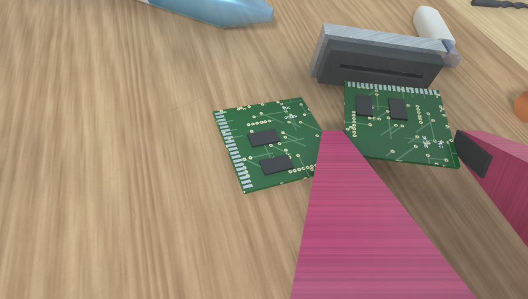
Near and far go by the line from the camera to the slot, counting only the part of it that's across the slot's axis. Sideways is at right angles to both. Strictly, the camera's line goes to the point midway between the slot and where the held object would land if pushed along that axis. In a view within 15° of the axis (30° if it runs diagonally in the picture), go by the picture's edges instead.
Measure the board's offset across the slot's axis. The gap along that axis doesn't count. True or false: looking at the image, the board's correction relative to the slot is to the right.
False
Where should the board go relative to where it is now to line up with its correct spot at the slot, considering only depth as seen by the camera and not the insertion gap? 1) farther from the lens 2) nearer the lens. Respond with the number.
1
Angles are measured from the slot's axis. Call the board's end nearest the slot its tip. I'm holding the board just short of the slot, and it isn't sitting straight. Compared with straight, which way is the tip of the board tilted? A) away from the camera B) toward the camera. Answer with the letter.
A
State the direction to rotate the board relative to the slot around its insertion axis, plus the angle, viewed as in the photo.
clockwise, 8.8°
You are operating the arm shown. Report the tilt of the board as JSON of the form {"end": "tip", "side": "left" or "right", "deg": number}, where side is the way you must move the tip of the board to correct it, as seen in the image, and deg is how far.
{"end": "tip", "side": "left", "deg": 7.0}
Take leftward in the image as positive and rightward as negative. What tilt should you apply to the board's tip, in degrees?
7.0°
